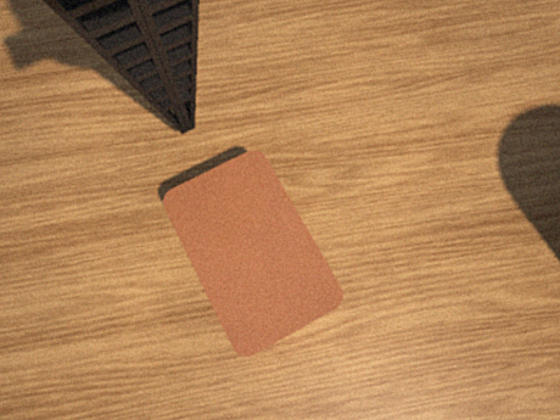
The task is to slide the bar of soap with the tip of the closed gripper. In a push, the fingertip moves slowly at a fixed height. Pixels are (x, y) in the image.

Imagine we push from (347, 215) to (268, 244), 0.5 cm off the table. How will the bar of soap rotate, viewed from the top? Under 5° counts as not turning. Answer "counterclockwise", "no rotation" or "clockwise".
no rotation
